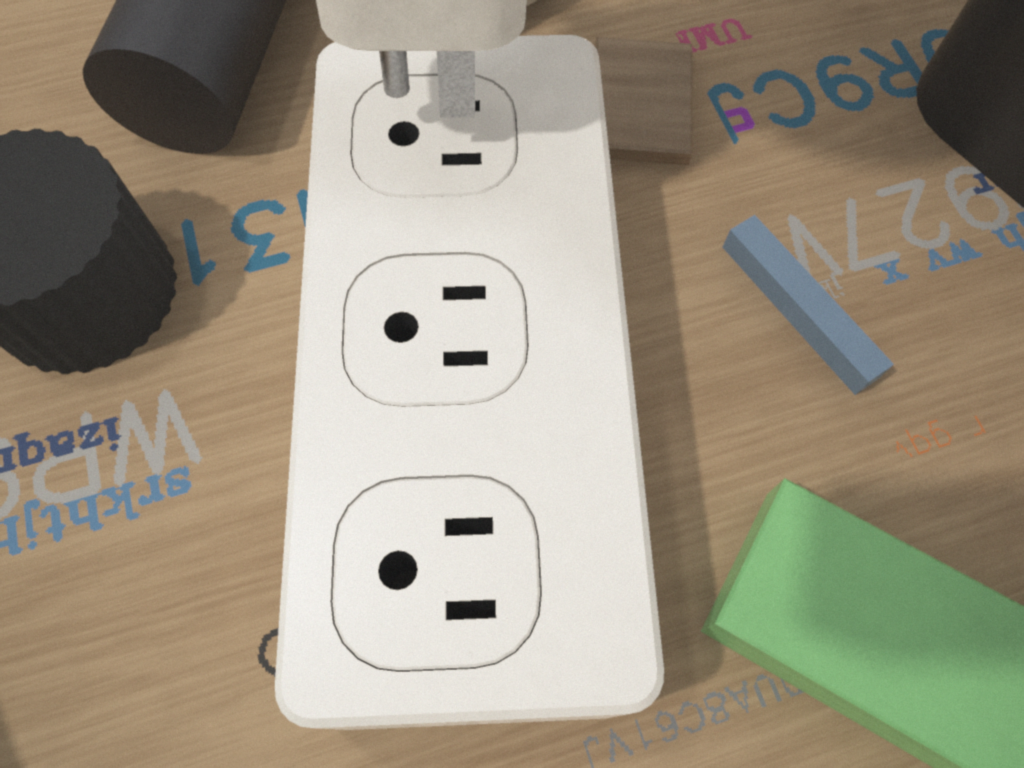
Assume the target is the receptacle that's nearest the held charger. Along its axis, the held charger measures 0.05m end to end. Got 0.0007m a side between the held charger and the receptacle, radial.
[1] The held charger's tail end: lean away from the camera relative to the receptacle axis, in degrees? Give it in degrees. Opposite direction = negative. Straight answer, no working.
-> 5

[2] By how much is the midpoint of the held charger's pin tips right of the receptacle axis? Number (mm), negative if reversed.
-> 0

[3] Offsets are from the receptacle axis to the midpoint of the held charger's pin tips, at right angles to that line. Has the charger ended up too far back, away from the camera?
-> Yes

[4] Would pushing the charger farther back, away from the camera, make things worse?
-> Yes

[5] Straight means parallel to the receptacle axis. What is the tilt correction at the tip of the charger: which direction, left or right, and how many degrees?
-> Right, 2°

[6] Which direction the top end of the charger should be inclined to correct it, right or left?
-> It should be inclined to the left.
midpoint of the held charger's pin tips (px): (429, 91)
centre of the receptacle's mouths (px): (434, 133)
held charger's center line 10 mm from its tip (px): (426, 45)
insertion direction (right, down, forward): [-0.01, 0.39, 0.92]
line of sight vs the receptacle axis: 40°
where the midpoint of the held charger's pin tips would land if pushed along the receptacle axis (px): (432, 122)
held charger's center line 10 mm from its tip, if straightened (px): (424, 49)
